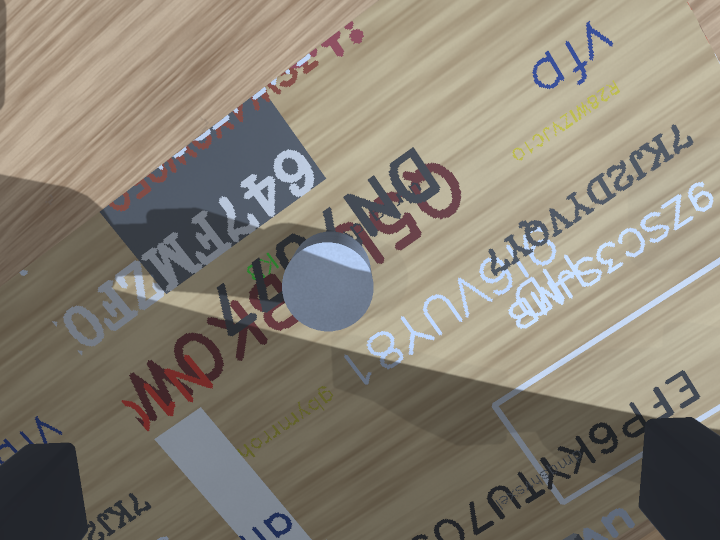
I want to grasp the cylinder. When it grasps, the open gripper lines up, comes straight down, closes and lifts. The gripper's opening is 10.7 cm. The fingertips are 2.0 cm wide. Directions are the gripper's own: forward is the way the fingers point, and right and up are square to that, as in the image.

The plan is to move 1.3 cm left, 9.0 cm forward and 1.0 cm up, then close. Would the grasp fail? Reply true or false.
false

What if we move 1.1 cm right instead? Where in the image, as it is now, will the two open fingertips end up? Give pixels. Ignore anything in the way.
(139, 486) and (697, 463)

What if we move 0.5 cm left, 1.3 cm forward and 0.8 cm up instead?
(80, 421) and (587, 401)

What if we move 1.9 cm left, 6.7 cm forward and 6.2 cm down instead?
(149, 534) and (466, 521)

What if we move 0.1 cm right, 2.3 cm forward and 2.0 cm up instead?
(125, 346) and (599, 327)

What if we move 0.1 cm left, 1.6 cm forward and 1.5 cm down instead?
(119, 506) and (593, 486)
